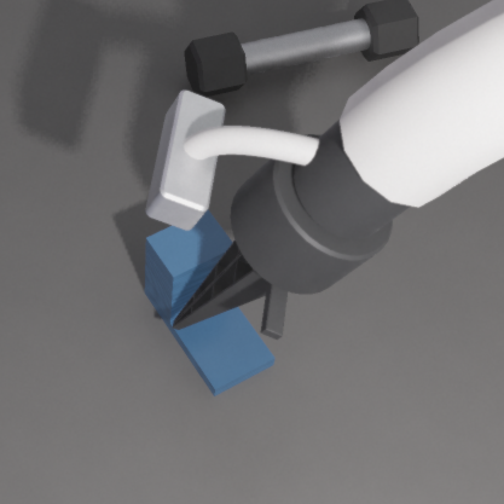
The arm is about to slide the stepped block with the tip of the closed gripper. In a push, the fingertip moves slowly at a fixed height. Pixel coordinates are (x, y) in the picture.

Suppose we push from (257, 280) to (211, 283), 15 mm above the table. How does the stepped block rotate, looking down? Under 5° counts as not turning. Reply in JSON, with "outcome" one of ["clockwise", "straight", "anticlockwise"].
{"outcome": "anticlockwise"}
